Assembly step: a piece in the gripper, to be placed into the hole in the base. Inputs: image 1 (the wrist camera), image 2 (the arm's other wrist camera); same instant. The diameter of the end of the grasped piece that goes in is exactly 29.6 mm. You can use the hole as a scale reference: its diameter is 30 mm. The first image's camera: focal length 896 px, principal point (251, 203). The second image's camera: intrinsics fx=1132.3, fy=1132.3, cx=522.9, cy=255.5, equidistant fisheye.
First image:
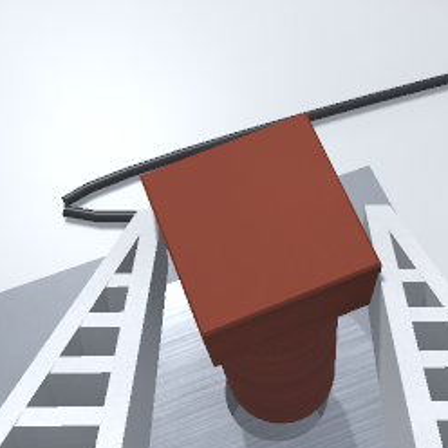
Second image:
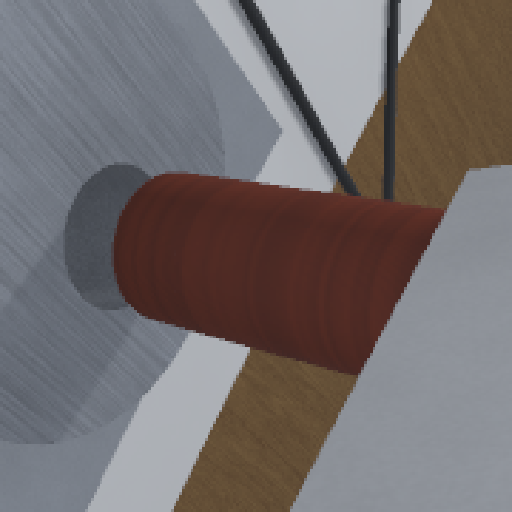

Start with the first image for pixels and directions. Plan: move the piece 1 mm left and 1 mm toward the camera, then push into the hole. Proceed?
Not yet. Swing the piece's back end 3 degrees right and 7 degrees away from the camera, pivoting on its tip. Then make that move, and guide it straight in.
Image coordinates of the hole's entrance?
(276, 389)
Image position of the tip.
(280, 369)
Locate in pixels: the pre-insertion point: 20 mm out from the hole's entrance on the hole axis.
(277, 364)
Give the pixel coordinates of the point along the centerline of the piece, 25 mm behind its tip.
(276, 344)
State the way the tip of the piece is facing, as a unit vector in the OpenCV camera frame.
[0.07, 0.42, 0.91]
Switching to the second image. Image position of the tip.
(171, 246)
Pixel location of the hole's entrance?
(118, 237)
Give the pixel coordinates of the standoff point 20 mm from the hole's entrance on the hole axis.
(190, 248)
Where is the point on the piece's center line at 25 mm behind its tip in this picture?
(259, 265)
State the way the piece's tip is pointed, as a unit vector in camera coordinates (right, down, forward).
[-0.84, -0.14, 0.53]
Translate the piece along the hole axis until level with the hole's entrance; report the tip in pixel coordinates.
(122, 239)
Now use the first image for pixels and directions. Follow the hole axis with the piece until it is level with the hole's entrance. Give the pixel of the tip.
(280, 387)
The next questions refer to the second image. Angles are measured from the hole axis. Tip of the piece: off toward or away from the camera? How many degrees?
Away, 7°
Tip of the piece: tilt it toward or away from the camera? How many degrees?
Toward, 7°
